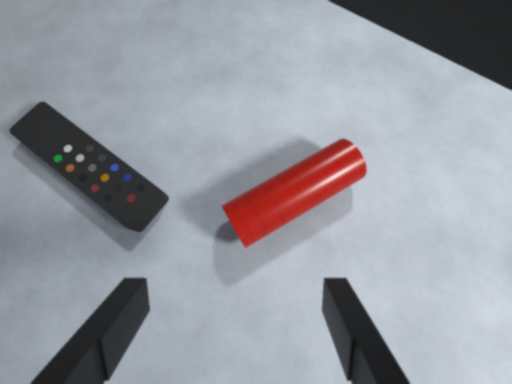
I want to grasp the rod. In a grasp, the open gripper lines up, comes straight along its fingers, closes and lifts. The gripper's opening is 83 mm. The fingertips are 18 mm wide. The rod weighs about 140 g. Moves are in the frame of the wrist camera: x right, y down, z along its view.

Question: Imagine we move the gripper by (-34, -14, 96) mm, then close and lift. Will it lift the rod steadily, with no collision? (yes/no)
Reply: no

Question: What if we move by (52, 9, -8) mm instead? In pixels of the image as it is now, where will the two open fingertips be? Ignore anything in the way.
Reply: (257, 320) and (442, 320)

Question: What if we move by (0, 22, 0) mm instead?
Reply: (148, 339) and (322, 339)

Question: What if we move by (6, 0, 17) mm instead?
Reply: (173, 281) and (326, 281)

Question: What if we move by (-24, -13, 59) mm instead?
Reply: (148, 242) and (267, 242)
